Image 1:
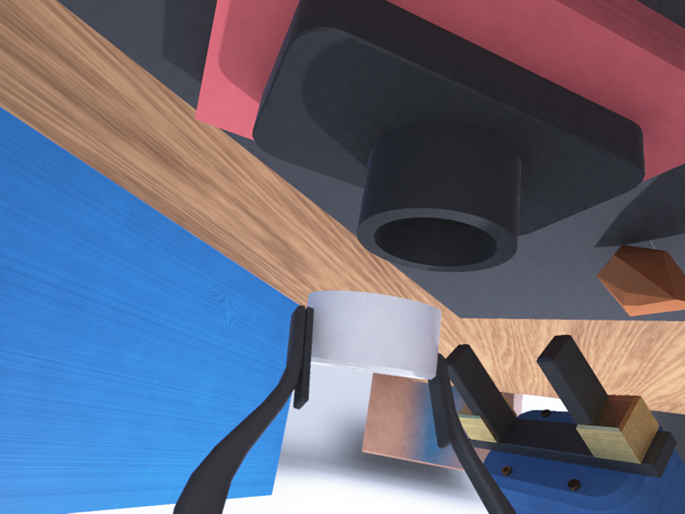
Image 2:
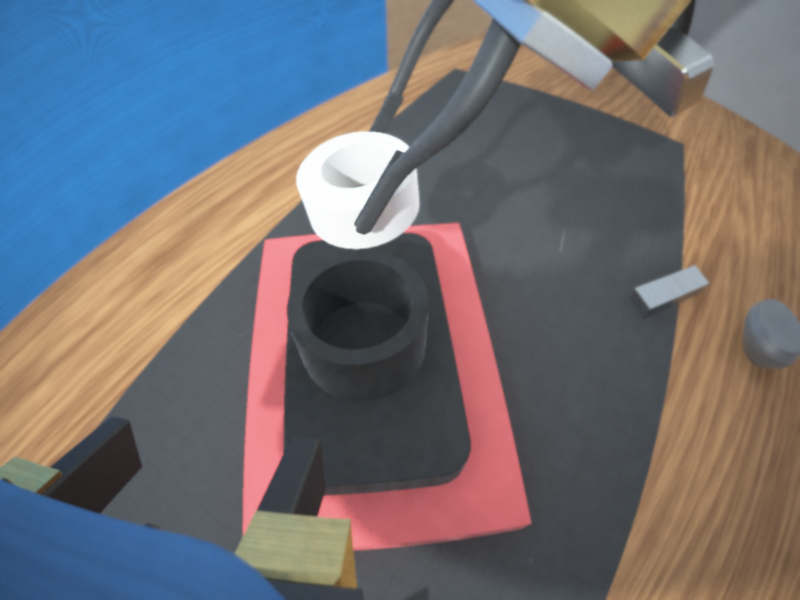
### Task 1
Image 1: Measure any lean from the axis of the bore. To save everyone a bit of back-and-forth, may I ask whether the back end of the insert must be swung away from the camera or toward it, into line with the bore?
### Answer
Toward

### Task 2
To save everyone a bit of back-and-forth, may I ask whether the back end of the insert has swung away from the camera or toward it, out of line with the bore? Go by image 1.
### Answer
Away

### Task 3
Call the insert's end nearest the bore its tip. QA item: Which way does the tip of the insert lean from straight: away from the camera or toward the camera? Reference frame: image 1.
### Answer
The tip leans 6° toward the camera.

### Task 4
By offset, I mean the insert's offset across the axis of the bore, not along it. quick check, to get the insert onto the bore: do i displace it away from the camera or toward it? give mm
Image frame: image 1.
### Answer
away from the camera, 14.1 mm

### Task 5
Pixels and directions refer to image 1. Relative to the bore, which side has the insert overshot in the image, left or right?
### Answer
Left
